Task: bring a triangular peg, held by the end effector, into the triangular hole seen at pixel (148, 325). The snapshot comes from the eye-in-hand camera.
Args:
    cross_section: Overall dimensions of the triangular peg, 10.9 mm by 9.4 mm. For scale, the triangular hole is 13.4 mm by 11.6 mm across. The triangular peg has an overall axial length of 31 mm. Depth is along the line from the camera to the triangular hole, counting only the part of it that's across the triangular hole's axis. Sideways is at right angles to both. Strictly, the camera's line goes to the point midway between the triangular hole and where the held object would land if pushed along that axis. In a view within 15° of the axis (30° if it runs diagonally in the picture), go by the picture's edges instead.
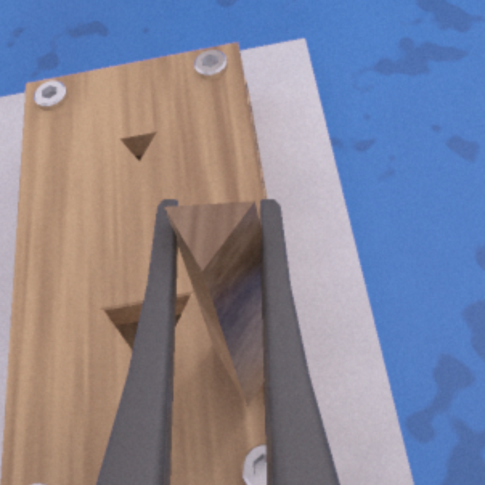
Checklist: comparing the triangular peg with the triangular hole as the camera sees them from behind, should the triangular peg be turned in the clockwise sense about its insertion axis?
No
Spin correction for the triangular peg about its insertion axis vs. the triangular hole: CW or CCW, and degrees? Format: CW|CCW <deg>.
CCW 9.0
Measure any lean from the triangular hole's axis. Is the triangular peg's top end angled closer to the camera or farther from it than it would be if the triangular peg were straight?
It's angled farther from the camera.
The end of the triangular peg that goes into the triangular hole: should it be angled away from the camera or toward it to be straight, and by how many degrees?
Away from the camera, 6.7°
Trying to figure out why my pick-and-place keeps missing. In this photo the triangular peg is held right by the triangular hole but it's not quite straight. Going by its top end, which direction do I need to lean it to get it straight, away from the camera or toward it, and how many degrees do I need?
Toward the camera, 6.7°
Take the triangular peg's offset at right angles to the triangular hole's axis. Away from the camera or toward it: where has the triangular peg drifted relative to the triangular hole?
Toward it
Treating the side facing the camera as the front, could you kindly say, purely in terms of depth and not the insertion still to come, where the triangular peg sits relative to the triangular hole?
In front of it
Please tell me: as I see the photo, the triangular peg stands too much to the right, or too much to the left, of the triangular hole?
Too much to the right
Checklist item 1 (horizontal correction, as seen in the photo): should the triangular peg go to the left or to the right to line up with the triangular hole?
Left
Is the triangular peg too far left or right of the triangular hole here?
right
